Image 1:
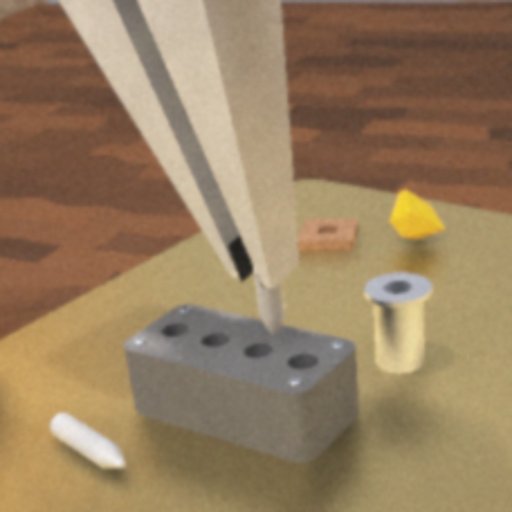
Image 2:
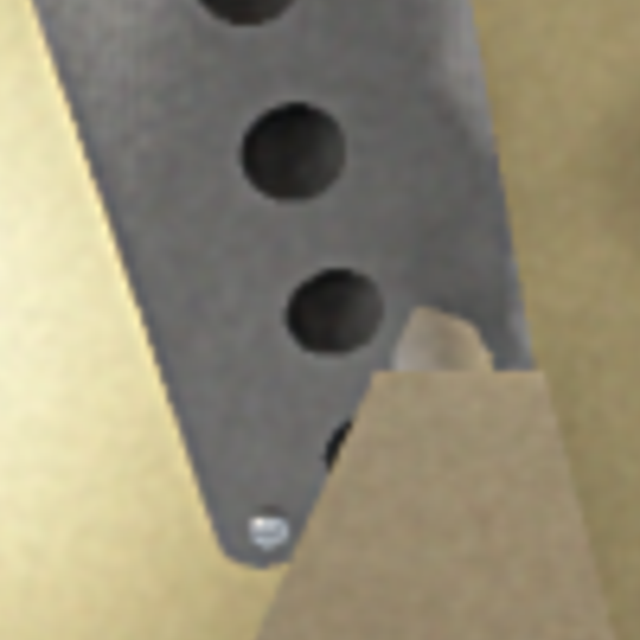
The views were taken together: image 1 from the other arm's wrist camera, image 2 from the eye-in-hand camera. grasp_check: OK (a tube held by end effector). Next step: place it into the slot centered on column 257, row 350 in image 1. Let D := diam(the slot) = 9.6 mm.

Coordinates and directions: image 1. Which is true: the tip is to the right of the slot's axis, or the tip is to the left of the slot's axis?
Right
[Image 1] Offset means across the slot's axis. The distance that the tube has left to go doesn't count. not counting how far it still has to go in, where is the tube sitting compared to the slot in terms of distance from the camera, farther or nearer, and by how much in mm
farther, 5.5 mm
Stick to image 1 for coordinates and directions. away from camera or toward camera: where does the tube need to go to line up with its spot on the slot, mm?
toward camera, 5.5 mm
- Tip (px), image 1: [274, 334]
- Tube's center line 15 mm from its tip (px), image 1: [270, 293]
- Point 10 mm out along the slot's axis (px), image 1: [254, 322]
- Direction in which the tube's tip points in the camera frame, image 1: [0.12, 0.83, 0.55]
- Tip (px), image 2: [423, 315]
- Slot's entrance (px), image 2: [335, 313]
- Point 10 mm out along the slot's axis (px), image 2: [354, 366]
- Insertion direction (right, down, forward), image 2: [-0.26, -0.55, 0.80]
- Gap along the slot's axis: 2.3 mm
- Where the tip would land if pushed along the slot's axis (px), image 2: [417, 304]
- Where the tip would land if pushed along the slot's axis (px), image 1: [275, 340]
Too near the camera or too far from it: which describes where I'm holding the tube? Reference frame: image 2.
Too far from it.
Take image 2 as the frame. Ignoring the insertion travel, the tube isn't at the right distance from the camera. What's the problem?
It's too far from the camera.
